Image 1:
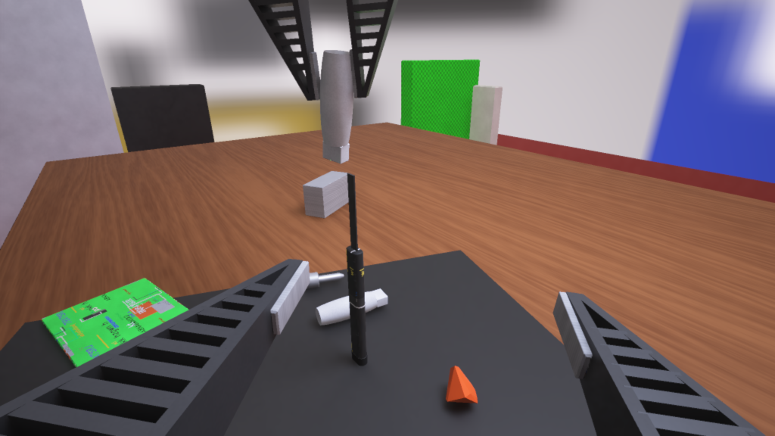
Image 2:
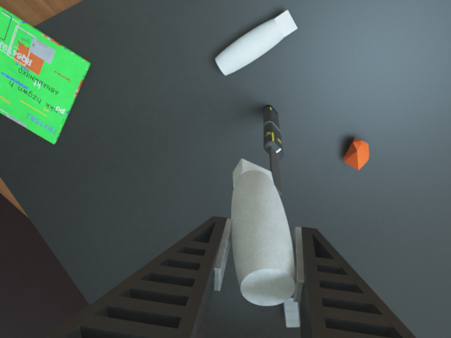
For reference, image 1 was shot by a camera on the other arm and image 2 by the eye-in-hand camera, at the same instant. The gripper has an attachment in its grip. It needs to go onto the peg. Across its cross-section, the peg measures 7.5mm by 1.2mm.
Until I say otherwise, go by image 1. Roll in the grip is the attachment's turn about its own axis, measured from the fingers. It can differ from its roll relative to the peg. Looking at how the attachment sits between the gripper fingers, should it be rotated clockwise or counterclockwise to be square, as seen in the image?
Counterclockwise

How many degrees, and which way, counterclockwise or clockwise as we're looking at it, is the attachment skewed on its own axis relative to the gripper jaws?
26 degrees clockwise

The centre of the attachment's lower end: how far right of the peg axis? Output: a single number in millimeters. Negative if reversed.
-8.7

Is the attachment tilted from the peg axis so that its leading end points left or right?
left

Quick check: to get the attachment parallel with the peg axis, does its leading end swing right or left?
right

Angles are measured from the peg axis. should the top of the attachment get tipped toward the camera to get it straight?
no

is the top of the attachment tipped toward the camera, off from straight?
yes

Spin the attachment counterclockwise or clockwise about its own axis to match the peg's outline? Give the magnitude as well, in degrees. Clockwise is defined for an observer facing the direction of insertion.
20° clockwise

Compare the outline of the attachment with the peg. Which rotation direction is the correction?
Clockwise

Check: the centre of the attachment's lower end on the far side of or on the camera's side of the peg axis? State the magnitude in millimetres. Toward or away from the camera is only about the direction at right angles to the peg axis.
12.9 mm to the far side
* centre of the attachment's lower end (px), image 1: (335, 159)
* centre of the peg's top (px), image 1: (350, 174)
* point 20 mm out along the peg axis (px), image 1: (349, 141)
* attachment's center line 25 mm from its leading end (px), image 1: (336, 119)
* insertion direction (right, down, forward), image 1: [0.01, 0.92, 0.39]
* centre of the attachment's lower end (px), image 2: (251, 172)
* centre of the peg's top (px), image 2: (276, 189)
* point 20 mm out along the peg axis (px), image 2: (278, 211)
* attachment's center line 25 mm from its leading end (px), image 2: (256, 207)
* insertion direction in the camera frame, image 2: [0.10, -0.39, 0.92]
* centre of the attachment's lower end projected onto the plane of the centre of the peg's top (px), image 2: (252, 166)
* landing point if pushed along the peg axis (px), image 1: (336, 169)
